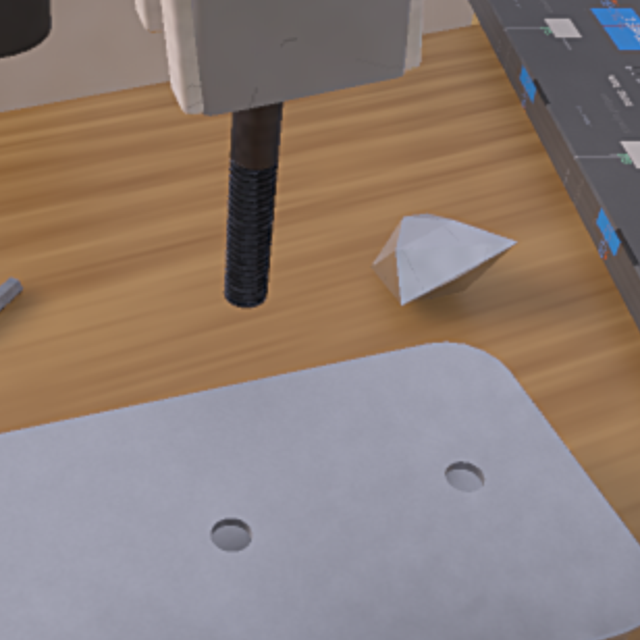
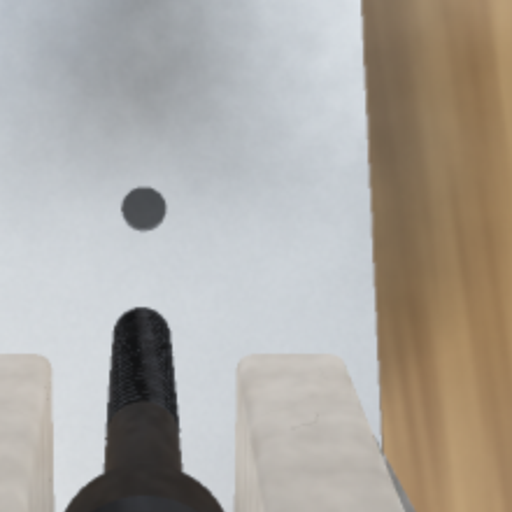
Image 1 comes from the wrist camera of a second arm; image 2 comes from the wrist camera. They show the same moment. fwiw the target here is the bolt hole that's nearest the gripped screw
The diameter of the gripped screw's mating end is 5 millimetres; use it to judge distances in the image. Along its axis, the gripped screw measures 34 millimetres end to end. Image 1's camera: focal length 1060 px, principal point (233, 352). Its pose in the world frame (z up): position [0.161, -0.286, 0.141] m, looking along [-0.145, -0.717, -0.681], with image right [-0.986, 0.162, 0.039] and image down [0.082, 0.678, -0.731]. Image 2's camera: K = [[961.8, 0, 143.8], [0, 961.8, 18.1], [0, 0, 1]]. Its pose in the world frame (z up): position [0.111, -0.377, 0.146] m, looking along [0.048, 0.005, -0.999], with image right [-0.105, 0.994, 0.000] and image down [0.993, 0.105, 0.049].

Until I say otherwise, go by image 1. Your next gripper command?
It's lined up and straight, so push it straight in.
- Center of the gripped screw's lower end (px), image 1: (245, 295)
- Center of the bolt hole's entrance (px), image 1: (231, 534)
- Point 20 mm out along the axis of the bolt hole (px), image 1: (237, 436)
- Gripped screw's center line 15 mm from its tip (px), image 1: (252, 181)
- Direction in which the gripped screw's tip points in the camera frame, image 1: [-0.04, 0.73, 0.69]
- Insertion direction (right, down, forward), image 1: [-0.04, 0.73, 0.68]
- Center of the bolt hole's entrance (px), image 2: (143, 209)
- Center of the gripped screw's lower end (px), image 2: (141, 334)
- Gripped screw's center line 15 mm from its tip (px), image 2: (142, 416)
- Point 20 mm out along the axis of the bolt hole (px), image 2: (143, 254)
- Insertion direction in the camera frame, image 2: [0.00, -0.05, 1.00]
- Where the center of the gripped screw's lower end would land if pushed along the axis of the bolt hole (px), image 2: (142, 209)
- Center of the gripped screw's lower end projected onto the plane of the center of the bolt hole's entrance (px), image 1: (230, 533)
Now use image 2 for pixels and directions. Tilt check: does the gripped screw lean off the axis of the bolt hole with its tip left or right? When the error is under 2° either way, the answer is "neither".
neither
